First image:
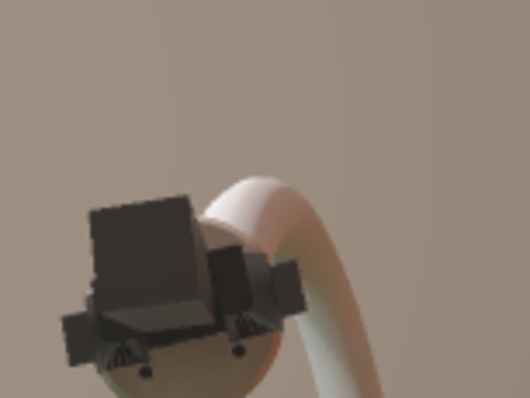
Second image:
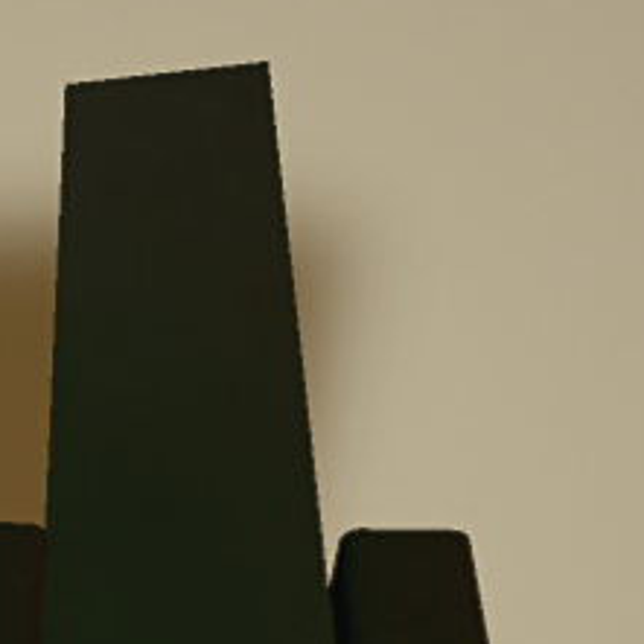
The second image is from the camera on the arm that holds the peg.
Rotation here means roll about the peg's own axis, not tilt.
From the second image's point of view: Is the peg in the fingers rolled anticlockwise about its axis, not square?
Yes

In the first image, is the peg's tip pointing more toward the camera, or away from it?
Toward

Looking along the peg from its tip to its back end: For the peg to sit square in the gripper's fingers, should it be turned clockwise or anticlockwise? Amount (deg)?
6° anticlockwise

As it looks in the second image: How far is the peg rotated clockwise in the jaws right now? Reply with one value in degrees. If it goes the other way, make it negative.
-6

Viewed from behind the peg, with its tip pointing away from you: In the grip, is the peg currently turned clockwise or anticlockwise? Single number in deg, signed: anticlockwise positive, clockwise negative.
6
